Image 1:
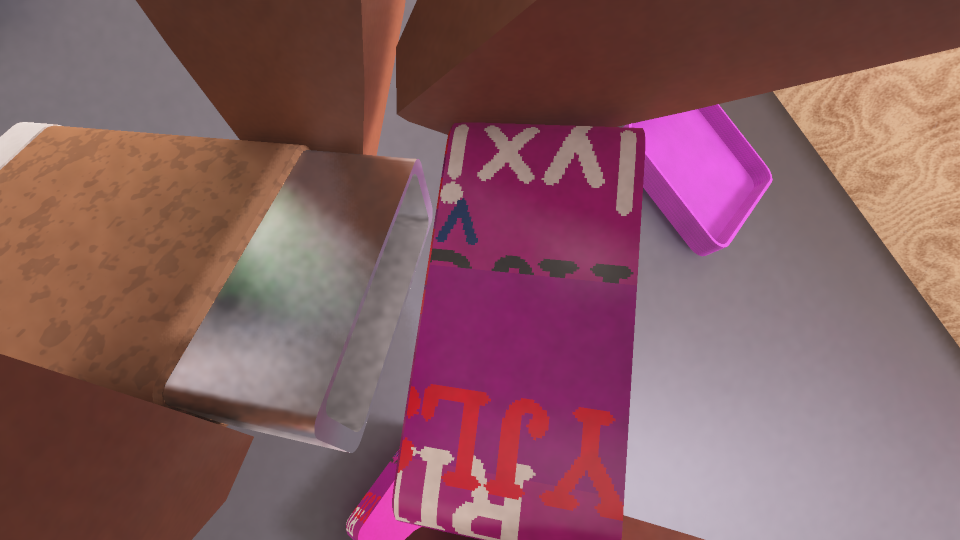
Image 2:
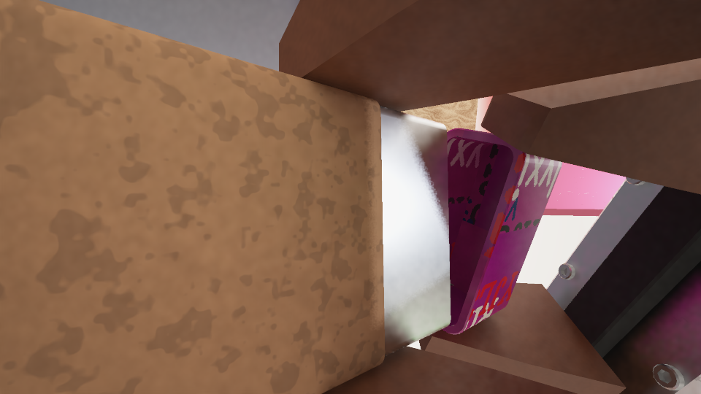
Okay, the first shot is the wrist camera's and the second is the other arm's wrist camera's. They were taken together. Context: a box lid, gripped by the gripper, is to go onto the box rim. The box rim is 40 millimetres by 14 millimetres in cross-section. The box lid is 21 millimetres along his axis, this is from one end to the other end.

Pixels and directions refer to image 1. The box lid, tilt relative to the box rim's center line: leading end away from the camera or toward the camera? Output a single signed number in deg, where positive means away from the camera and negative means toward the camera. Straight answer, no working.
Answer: 0
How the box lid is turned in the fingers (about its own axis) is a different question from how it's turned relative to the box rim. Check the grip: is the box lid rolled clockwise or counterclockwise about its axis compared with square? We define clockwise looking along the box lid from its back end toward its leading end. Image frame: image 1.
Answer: clockwise
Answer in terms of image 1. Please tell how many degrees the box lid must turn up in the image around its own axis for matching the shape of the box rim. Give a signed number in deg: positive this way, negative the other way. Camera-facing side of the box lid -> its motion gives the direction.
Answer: 20
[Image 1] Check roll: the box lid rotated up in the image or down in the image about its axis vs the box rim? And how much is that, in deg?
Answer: 20 degrees down
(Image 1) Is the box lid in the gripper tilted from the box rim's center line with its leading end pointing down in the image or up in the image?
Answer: down
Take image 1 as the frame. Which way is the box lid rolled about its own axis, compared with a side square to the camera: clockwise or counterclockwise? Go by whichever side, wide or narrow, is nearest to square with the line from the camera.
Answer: clockwise
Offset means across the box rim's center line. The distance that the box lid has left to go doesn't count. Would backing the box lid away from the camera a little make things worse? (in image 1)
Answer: No
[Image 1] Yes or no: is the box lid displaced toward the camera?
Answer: Yes
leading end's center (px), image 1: [441, 310]
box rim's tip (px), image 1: [389, 293]
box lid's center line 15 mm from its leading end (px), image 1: [563, 325]
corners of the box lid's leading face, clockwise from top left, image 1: [451, 106], [474, 177], [432, 477], [384, 535]
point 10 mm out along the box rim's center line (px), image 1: [460, 303]
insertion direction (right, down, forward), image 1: [-0.97, -0.13, 0.19]
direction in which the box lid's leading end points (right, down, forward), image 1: [-0.98, -0.10, 0.18]
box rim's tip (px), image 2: [418, 223]
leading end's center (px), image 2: [451, 233]
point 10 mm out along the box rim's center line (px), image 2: [445, 221]
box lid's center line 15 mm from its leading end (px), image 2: [484, 227]
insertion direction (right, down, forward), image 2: [-0.78, 0.00, -0.62]
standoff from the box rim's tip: 8 mm
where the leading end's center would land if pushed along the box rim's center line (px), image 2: [428, 236]
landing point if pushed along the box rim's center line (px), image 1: [378, 301]
